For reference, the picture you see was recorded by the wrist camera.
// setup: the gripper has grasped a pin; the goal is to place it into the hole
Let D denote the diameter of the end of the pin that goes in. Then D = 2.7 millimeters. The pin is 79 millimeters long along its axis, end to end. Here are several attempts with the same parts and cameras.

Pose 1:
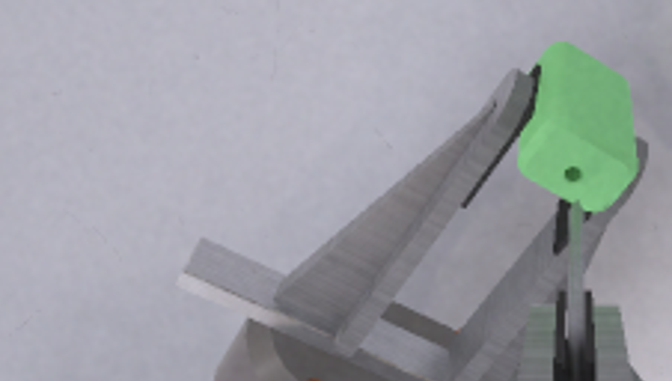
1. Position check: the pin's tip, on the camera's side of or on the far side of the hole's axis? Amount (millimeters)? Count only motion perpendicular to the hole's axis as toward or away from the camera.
far side, 3.9 mm
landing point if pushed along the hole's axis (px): (576, 192)
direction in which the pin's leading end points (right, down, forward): [0.01, -0.55, 0.83]

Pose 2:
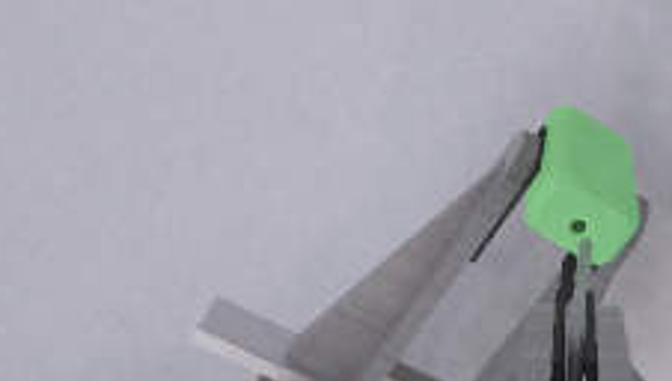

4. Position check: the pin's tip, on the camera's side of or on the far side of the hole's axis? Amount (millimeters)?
camera's side, 0.7 mm
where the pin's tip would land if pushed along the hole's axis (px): (585, 224)
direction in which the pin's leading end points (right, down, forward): [0.04, -0.37, 0.93]
